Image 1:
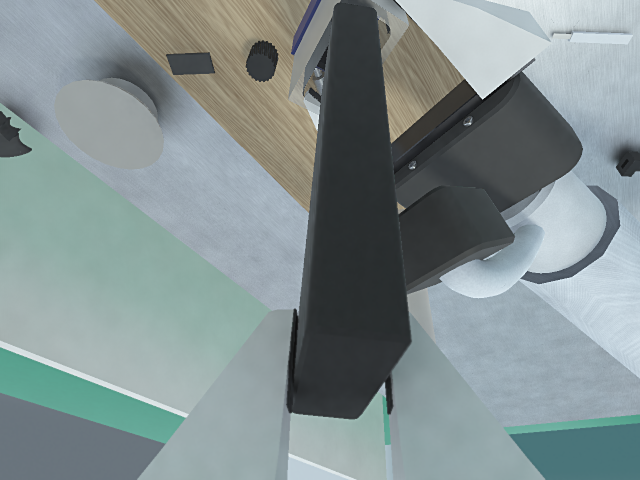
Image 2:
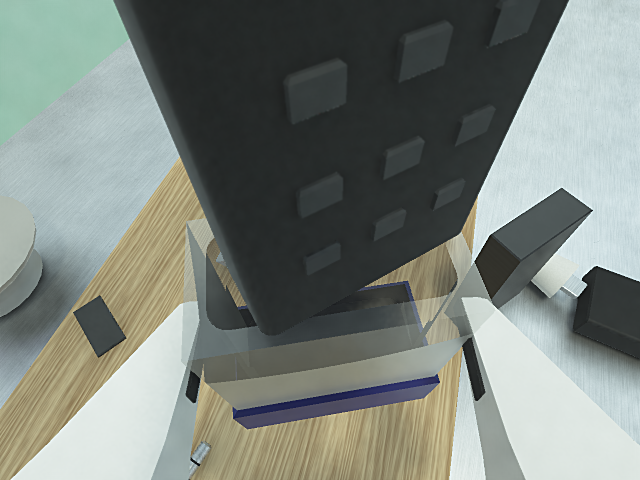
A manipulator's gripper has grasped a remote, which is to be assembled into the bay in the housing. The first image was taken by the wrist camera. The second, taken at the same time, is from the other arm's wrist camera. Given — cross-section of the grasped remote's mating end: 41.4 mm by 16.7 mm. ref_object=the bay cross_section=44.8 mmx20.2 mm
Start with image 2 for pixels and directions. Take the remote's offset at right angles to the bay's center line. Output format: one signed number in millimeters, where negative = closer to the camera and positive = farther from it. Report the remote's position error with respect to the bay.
1.8

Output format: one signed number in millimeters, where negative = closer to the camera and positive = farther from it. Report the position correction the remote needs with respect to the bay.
-1.8

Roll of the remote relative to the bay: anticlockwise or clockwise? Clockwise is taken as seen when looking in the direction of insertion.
Anticlockwise

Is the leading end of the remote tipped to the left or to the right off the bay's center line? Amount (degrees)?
0 degrees

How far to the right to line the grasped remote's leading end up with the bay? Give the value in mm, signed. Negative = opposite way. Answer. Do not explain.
-3.6

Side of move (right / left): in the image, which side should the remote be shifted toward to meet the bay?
Left

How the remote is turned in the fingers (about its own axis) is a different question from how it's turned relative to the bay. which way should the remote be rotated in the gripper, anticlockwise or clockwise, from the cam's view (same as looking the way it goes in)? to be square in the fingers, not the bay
anticlockwise

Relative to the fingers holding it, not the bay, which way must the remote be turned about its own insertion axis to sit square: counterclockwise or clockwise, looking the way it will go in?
Counterclockwise

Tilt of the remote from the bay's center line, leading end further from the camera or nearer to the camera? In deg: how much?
Nearer, 2 degrees

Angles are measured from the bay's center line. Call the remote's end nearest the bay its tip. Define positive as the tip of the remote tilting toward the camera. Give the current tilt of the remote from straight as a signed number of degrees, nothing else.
2

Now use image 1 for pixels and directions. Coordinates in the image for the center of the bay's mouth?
(343, 65)

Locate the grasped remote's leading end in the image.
(346, 58)

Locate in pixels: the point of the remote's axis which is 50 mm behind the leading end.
(345, 126)

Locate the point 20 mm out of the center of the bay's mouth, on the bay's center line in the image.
(344, 90)

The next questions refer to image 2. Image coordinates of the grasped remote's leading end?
(348, 248)

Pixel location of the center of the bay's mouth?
(328, 262)

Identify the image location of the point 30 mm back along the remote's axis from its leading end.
(357, 108)

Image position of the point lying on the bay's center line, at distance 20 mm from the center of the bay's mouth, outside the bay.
(328, 192)

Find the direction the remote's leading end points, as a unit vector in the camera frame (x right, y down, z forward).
[0.02, 0.57, 0.82]

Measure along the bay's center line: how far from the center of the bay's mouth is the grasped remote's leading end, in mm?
2.1 mm

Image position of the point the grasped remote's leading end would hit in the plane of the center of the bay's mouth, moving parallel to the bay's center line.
(348, 254)

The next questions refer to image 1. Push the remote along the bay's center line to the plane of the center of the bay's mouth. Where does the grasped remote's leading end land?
(346, 56)
